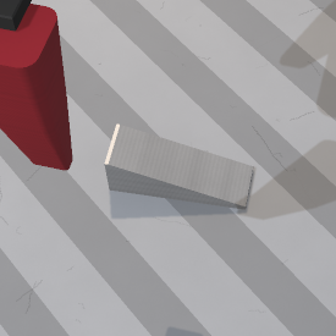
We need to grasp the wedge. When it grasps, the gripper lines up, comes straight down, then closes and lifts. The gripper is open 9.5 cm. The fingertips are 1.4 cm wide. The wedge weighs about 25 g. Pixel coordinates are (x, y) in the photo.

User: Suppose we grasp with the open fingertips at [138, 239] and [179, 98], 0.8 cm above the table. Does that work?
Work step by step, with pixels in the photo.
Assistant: Way in: clear.
The fingers overlap it by 1.2 cm from their tips.
Width at the pads: 2.6 cm
Once gripped, the pads press on it head-on.
Weight: about 25 g
Center of mass: [163, 168], 0.3 cm horizontally from the middle of where it's gripped
The pads can hold that.
Answer: Yes.
